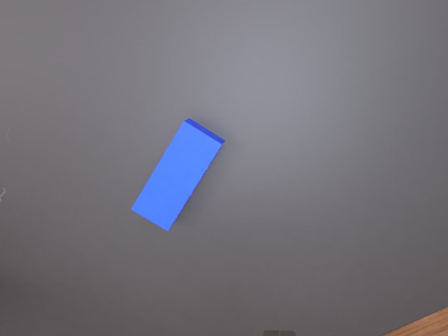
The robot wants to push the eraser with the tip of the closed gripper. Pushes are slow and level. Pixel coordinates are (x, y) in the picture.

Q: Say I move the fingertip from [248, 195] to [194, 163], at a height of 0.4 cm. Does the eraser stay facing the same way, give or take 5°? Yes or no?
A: No
